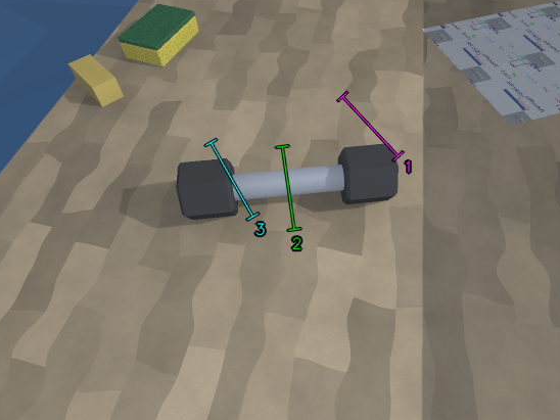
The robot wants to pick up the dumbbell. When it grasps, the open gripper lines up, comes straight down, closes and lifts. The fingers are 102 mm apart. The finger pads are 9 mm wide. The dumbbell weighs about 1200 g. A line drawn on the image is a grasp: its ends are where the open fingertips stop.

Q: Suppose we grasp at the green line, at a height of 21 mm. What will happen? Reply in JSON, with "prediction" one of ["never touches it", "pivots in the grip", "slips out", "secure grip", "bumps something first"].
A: {"prediction": "secure grip"}
